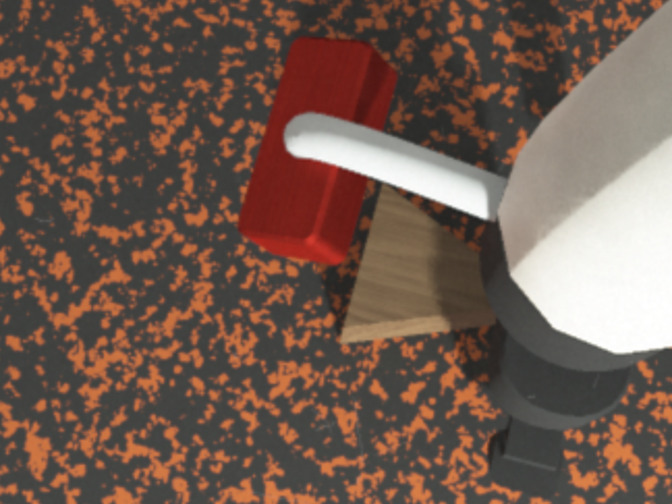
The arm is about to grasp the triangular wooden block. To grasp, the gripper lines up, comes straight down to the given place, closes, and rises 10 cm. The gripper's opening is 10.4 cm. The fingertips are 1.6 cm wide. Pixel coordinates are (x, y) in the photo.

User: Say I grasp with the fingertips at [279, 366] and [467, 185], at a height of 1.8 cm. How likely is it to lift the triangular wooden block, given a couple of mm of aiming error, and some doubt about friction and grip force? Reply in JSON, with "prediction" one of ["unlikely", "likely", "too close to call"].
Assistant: {"prediction": "too close to call"}
